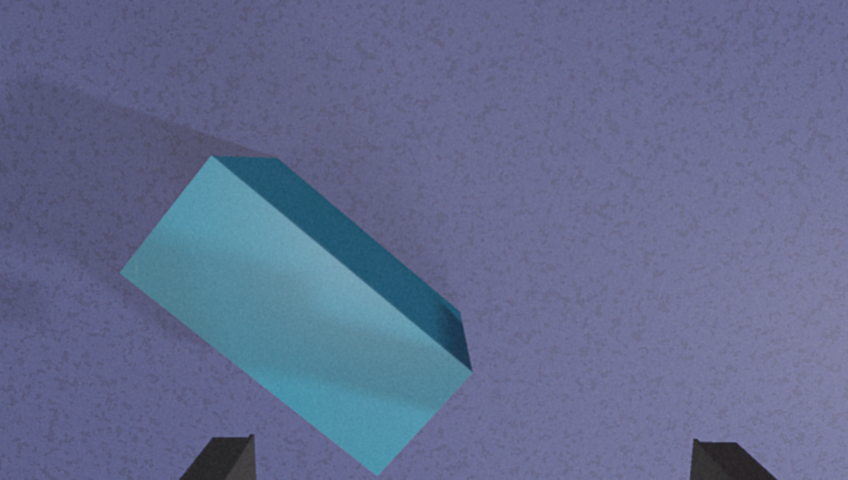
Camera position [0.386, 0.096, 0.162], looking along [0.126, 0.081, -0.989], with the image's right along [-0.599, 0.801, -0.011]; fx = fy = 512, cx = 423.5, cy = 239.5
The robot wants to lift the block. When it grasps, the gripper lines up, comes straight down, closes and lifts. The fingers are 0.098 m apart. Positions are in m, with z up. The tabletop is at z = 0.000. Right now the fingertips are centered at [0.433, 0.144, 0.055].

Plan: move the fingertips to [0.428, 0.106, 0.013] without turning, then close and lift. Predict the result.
It's held firmly, and lifts cleanly.

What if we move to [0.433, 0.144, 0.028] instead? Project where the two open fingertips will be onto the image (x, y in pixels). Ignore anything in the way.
[287, 404] and [642, 407]
